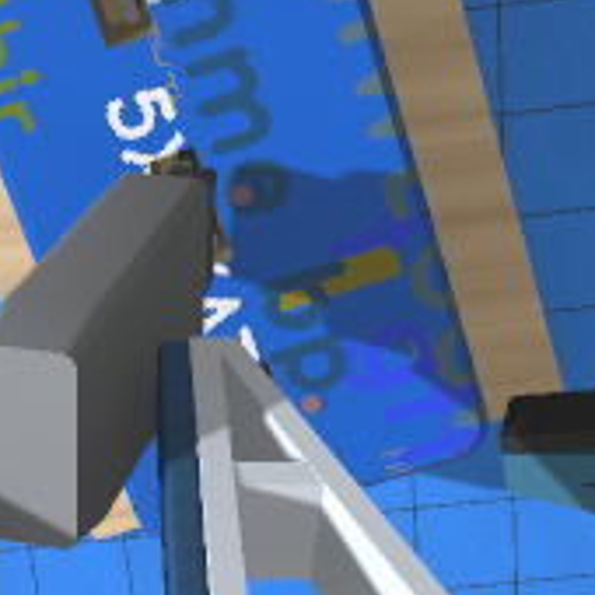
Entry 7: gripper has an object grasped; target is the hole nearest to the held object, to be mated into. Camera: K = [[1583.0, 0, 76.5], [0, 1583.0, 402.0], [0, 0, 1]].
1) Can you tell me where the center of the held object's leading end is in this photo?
[192, 225]
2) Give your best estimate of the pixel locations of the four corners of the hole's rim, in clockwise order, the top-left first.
[146, 162], [195, 145], [233, 258], [186, 274]
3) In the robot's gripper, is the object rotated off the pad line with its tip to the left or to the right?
right
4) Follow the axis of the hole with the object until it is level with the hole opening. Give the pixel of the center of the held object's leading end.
[191, 209]
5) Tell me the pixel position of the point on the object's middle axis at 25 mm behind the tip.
[123, 319]
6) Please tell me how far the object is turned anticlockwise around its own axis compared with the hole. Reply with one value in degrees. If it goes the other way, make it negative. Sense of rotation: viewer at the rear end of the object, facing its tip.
-20
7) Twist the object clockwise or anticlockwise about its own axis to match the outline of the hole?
anticlockwise
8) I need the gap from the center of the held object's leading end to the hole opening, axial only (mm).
5.0
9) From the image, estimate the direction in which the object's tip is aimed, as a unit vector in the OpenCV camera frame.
[0.30, -0.41, 0.86]
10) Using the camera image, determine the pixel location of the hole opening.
[190, 211]
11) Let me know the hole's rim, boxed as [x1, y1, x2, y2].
[146, 145, 233, 274]
